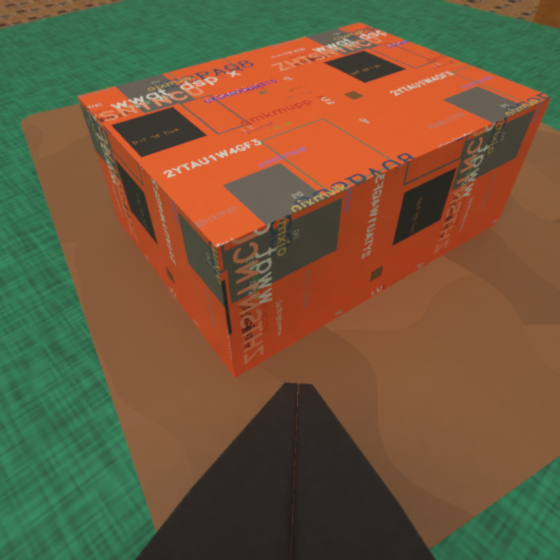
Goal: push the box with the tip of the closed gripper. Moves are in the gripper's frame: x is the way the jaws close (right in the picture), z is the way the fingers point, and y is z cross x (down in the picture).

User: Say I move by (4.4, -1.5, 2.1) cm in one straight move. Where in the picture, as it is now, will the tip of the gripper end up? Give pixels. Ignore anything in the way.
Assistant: (421, 335)

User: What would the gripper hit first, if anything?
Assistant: Nothing

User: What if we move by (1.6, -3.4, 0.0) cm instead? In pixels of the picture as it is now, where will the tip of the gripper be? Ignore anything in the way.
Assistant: (353, 290)

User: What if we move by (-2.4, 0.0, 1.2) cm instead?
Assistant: (230, 373)
